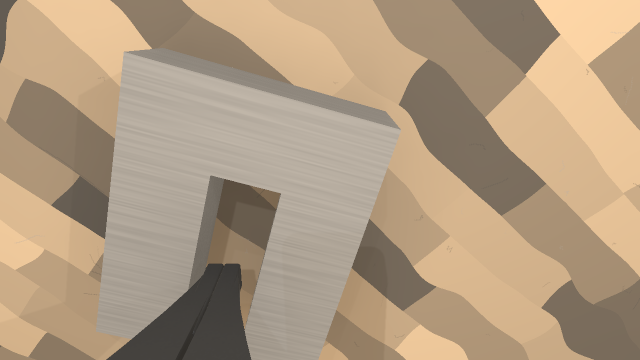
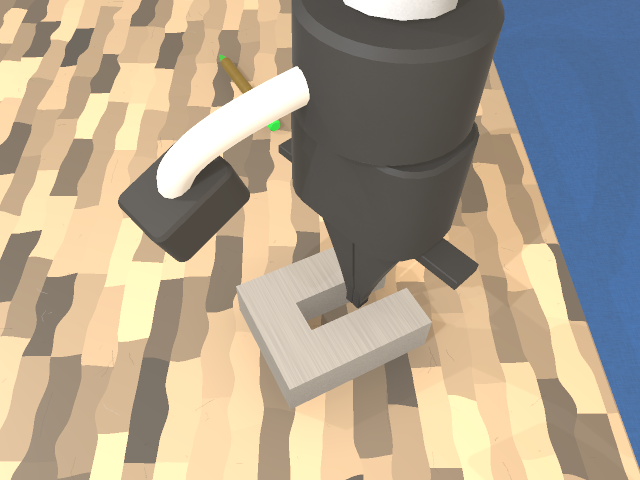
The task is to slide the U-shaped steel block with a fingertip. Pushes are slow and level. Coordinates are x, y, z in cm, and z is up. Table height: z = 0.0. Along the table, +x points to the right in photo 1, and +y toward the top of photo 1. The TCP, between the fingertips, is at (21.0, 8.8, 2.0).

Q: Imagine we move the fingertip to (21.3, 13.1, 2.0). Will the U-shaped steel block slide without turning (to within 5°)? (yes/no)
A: yes

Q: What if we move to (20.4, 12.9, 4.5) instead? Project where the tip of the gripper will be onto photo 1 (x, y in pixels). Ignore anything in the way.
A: (156, 186)

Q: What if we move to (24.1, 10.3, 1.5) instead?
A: (317, 225)
